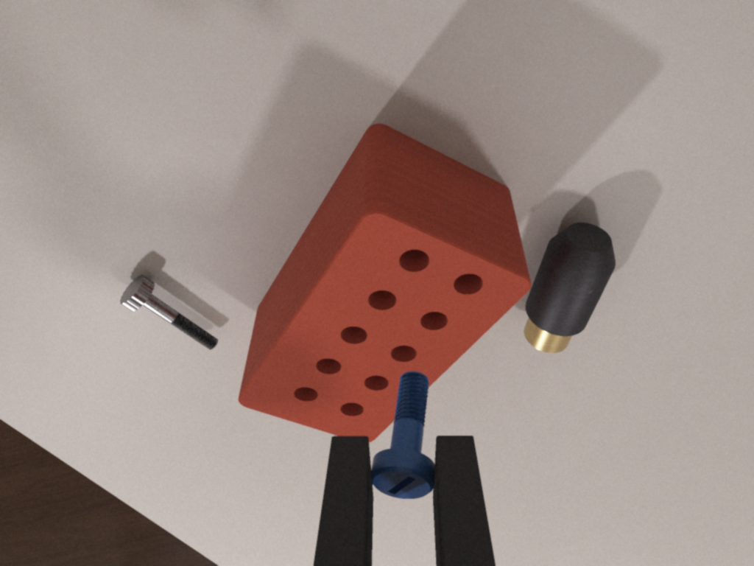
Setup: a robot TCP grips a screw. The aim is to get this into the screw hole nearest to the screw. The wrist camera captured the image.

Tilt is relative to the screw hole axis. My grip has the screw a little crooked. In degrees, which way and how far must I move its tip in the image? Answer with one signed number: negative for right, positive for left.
7°

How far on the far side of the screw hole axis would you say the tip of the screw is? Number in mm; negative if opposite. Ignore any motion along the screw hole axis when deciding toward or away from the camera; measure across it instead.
-0.9

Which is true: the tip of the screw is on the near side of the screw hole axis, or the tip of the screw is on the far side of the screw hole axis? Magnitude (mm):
0.9 mm to the near side

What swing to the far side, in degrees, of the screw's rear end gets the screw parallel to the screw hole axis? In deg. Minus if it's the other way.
-1

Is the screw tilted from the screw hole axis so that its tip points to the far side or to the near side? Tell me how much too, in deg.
1 degree to the near side

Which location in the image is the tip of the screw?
(414, 379)

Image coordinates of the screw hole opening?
(414, 260)

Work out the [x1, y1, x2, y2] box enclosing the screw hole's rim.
[399, 249, 429, 271]

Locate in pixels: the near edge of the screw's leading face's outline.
(414, 370)

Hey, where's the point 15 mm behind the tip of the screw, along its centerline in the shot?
(406, 445)

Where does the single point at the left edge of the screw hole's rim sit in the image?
(399, 261)

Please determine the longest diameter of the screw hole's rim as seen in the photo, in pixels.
30

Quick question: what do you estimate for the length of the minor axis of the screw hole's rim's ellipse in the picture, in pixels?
22

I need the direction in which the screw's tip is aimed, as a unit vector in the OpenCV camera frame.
[0.14, -0.71, 0.69]

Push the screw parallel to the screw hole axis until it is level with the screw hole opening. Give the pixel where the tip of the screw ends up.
(410, 258)

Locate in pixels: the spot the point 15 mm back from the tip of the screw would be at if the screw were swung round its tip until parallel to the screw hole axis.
(416, 444)

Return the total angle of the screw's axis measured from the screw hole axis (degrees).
7
